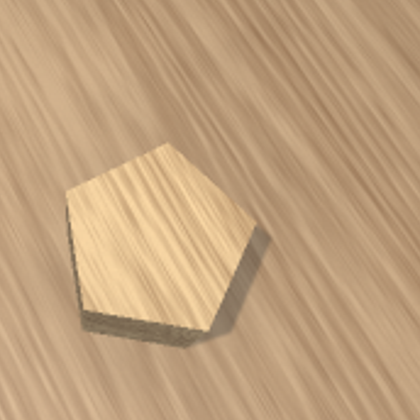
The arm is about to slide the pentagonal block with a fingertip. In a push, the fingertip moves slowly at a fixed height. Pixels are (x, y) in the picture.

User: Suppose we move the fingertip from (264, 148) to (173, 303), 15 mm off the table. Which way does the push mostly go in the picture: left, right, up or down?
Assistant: down

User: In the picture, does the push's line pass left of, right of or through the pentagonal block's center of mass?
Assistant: Right of it

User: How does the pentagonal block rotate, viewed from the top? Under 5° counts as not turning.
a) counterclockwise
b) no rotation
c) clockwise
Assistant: c
